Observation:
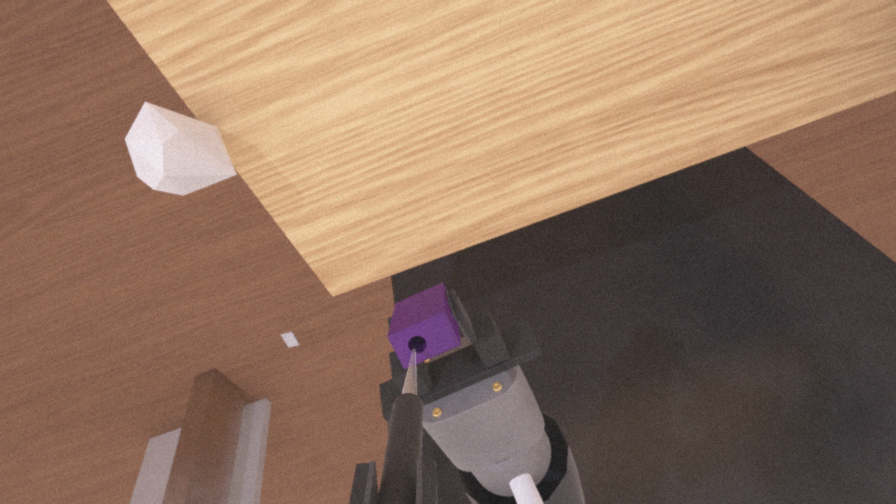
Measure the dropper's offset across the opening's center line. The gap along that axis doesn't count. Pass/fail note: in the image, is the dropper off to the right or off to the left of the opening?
Off to the left
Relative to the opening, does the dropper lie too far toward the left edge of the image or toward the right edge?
It lies too far toward the left edge.
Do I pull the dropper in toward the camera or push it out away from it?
Pull it in toward the camera, 1.4 mm.
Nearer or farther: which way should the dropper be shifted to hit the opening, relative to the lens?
Nearer
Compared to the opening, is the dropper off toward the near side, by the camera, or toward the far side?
Toward the far side, 1.4 mm.
